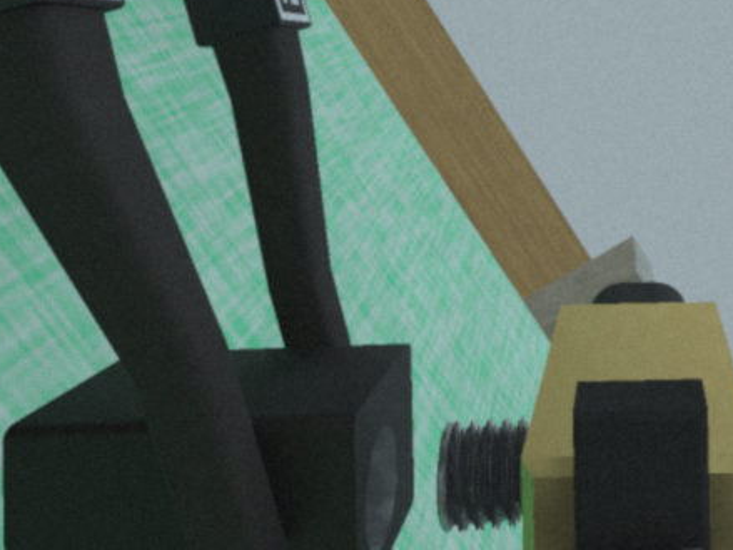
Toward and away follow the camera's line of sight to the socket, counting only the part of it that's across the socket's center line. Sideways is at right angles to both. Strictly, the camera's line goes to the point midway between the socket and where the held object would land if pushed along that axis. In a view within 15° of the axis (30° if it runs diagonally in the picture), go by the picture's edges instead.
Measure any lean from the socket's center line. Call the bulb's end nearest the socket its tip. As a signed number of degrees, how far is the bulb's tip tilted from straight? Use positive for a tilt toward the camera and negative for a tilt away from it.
+2°
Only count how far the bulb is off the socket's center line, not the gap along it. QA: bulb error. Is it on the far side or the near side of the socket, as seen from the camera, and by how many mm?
Far side, 4.9 mm
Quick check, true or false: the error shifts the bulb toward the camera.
False
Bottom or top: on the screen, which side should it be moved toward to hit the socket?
bottom
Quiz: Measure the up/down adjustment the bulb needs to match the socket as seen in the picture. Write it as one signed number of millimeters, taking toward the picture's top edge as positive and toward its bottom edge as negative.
-1.3 mm
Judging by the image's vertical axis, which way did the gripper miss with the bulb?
Up
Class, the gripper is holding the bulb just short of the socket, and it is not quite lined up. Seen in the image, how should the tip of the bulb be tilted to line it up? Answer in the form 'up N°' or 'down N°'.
up 2°
